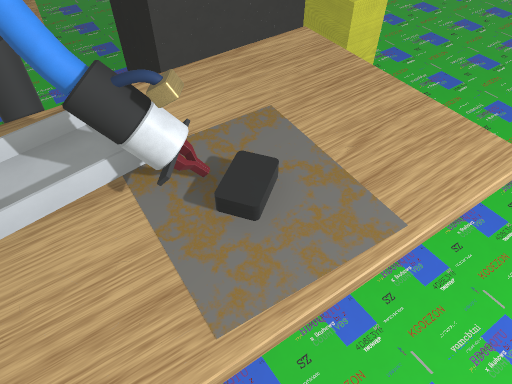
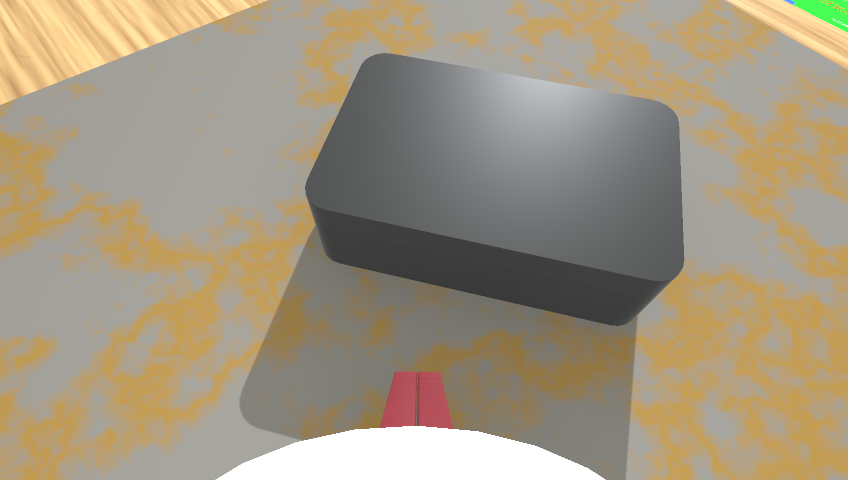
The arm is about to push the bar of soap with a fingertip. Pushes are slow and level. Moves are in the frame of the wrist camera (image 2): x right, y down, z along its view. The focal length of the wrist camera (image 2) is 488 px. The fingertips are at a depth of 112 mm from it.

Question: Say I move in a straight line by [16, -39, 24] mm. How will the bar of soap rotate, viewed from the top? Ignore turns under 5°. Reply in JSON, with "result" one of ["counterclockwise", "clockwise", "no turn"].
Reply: {"result": "no turn"}
